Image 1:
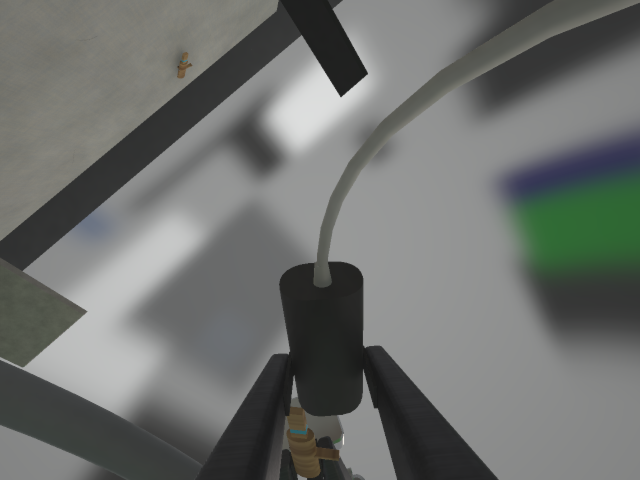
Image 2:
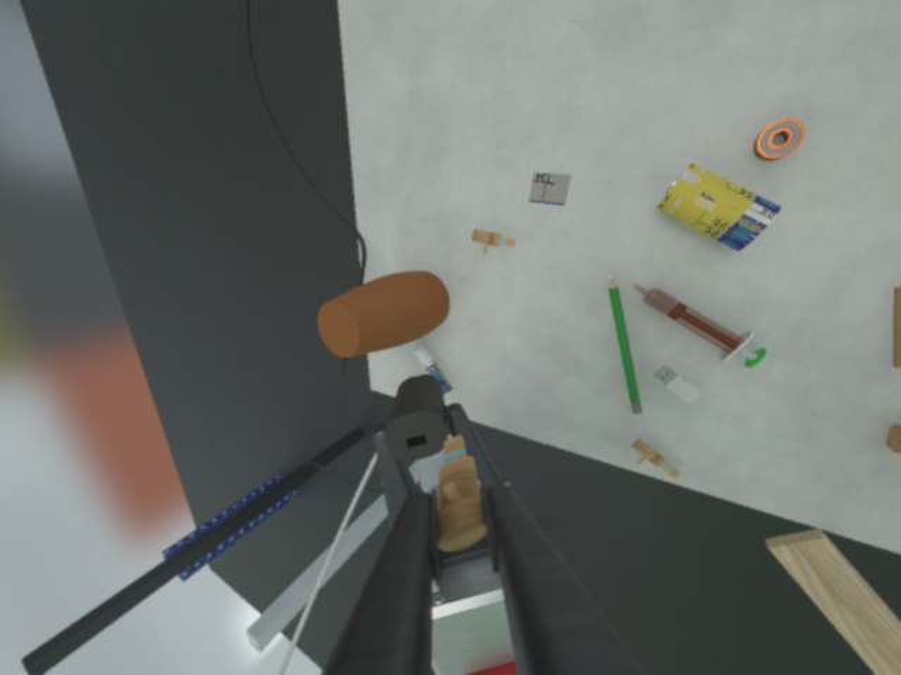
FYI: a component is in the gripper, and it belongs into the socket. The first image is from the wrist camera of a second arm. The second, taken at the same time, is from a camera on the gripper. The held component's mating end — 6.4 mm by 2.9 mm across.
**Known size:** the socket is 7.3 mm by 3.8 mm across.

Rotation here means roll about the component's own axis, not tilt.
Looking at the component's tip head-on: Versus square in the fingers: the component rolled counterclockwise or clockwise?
clockwise
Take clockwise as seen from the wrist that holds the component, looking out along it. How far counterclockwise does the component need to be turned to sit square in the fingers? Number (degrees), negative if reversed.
-21
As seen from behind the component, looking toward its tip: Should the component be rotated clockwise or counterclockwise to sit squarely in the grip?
clockwise
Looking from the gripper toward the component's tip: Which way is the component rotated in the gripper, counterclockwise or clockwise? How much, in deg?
counterclockwise, 21°
